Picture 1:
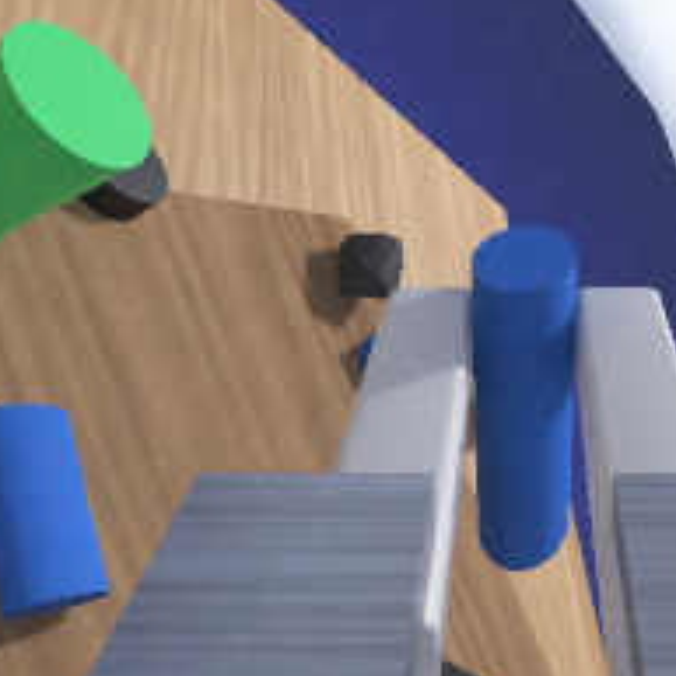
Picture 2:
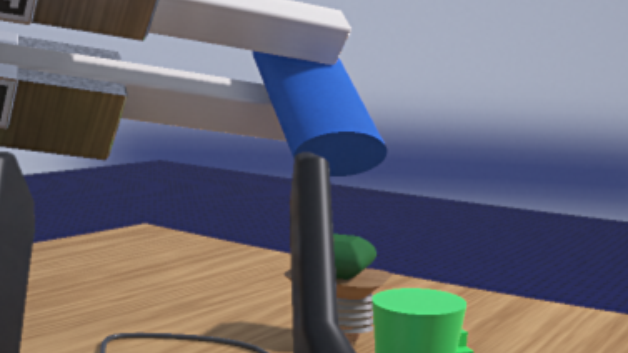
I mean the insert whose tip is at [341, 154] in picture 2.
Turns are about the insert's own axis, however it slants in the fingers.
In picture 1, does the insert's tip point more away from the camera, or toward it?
Away

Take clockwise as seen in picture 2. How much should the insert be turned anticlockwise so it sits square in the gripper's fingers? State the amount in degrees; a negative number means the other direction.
-6.8
